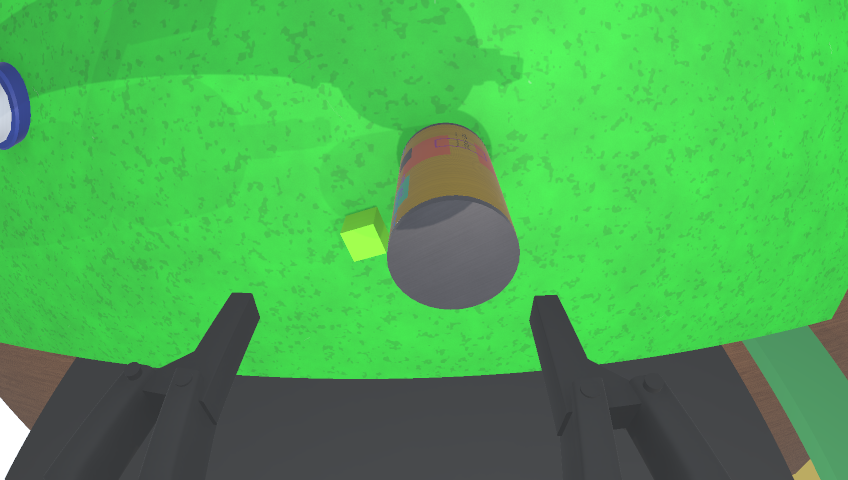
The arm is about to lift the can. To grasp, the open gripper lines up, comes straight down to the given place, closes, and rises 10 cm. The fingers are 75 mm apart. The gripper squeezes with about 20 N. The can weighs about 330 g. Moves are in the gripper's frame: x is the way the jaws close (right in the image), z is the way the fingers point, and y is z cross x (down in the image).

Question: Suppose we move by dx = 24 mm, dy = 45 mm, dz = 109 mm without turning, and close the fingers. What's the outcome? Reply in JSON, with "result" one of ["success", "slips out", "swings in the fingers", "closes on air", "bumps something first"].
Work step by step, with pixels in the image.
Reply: Open fingertips: [384, 234] and [522, 234]
Their height above the table: 100 mm
Way in: clear.
The fingers overlap it by 22 mm from their tips.
Width at the pads: 65 mm
Once gripped, the pads press on it head-on.
Weight: about 330 g
Center of mass: [448, 202], 1 mm horizontally from the middle of where it's gripped
The pads can hold that.
Answer: {"result": "success"}

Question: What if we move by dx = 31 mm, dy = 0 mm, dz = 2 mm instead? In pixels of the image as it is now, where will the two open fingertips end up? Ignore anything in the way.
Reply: [367, 305] and [633, 301]

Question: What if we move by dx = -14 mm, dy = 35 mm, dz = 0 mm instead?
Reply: [245, 380] and [469, 389]

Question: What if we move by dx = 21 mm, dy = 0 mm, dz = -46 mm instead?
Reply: [287, 464] and [660, 450]

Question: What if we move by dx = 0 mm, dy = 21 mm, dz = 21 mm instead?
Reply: [290, 310] and [510, 312]

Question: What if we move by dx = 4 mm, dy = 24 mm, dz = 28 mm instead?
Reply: [306, 305] and [516, 306]

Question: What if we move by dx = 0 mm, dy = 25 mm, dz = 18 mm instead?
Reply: [289, 326] and [510, 328]

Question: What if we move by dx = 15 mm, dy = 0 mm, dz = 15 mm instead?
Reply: [318, 274] and [569, 274]

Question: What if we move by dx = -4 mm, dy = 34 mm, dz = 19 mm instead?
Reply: [286, 340] and [496, 343]
